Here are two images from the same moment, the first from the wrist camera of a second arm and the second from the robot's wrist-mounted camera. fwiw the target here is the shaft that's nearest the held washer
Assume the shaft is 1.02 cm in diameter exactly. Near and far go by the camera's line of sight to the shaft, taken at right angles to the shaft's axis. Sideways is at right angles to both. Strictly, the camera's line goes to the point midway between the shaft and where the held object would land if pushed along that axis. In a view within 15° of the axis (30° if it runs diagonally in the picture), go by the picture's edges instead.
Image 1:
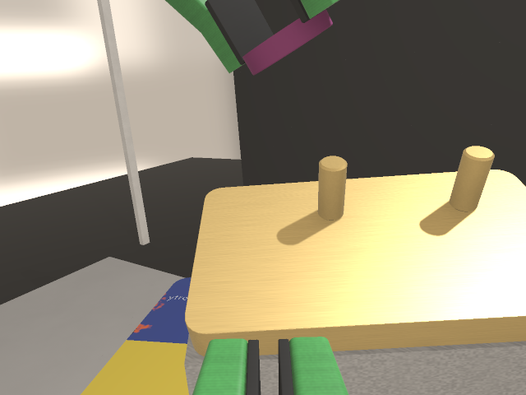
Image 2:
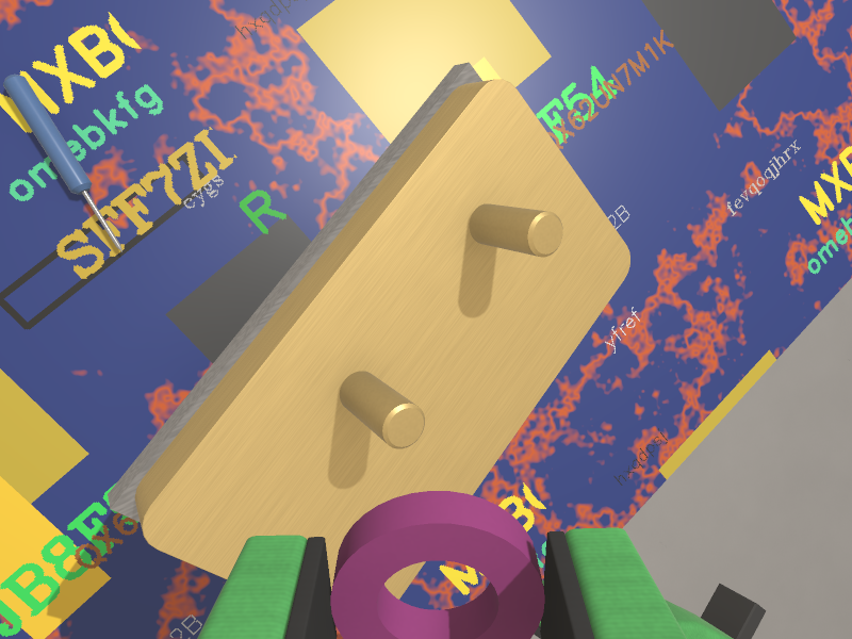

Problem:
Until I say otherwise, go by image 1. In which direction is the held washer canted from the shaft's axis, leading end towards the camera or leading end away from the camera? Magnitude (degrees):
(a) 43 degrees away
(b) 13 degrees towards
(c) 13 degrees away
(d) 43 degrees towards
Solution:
b
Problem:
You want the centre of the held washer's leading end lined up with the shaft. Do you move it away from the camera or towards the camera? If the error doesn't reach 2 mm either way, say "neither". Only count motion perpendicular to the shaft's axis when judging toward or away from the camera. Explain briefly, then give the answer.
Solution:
Image 1: leading end at (292, 50), shaft at (333, 162)
Image 2: leading end at (436, 569), shaft at (405, 427)
Let g be the gap along the axis, d the offset away from image 1's camera, and s the offset to the right in image 1
s ≈ -14.4 mm
In image 1 it looks 35.5 mm out along the axis: 0.85 g + 0.52 d + 0.03 s = 35.5
In image 2 it looks 16.3 mm out along the axis: 0.61 g - 0.79 d + 0.09 s = 16.3
Solving: g = 38.0 mm, d = 7.0 mm
Final answer: Towards
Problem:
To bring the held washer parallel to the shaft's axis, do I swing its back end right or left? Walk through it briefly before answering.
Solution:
Leading end at (292, 50)
10 mm back along its center line: (276, 21)
If it were straight, that would be at (291, 16)
The difference has a component of 15.5 px left
At about 3.2 px/mm, that's 15.5 / 3.2 = 4.8 mm
Its back end leans asin(4.8 / 10) = 29° that way, so its leading end points right
Final answer: Right
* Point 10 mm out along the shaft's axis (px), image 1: (334, 137)
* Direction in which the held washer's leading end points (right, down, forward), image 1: [0.52, 0.80, 0.31]
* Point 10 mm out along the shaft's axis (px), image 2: (430, 446)
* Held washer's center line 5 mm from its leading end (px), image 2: (437, 596)
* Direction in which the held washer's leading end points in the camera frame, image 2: [0.00, -0.41, 0.91]
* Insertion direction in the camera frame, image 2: [-0.51, -0.23, 0.83]
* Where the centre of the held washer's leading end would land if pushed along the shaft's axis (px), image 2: (337, 461)
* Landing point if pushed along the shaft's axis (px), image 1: (294, 152)
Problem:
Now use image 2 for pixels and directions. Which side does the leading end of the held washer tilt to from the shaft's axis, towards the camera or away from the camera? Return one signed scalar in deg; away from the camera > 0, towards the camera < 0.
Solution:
+13
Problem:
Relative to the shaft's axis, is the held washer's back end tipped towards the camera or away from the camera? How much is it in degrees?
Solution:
Towards, 13 degrees
